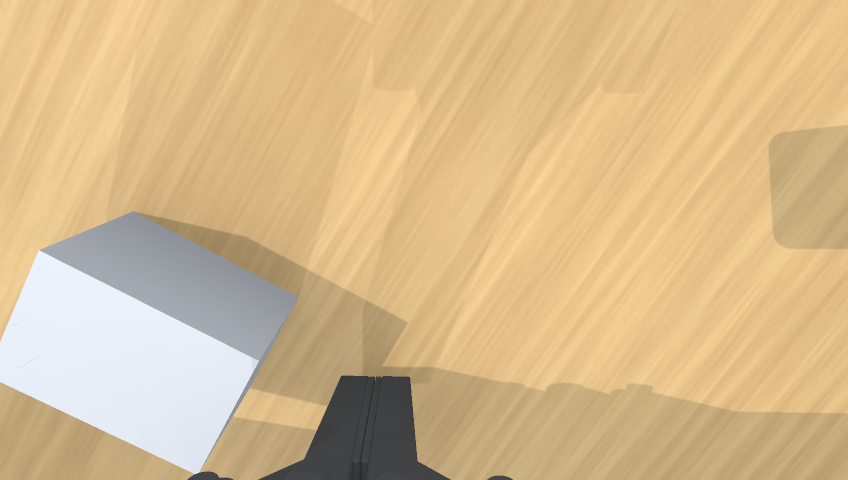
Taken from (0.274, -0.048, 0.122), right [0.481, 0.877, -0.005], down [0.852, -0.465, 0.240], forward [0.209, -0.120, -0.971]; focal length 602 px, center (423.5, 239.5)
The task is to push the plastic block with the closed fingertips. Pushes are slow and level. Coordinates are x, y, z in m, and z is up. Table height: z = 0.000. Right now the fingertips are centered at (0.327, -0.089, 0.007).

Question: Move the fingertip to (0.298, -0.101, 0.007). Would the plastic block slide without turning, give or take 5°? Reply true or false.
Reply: false

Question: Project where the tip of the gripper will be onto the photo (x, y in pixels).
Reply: (254, 325)

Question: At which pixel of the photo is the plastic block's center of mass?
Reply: (162, 331)

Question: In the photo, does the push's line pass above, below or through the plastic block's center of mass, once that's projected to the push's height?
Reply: Above it
